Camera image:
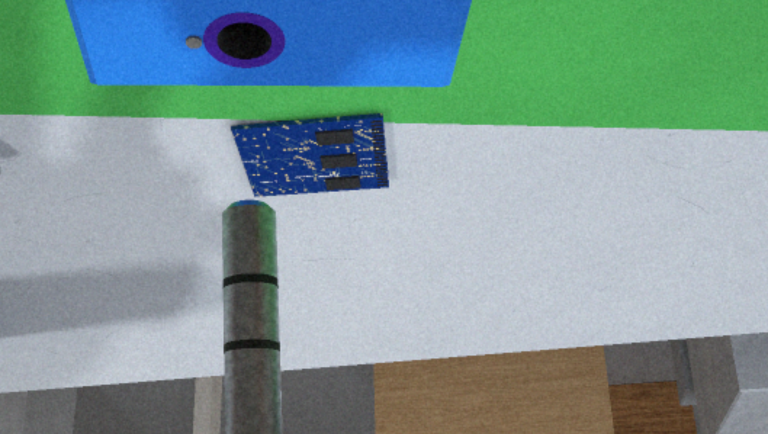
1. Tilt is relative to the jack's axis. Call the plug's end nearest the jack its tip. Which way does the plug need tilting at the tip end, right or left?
Right

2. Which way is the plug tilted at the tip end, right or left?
Left

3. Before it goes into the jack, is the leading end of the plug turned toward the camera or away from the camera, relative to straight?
toward

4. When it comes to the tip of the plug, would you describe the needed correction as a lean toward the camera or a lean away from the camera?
Away

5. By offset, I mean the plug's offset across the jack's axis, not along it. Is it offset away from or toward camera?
Away

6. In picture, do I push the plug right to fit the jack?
No
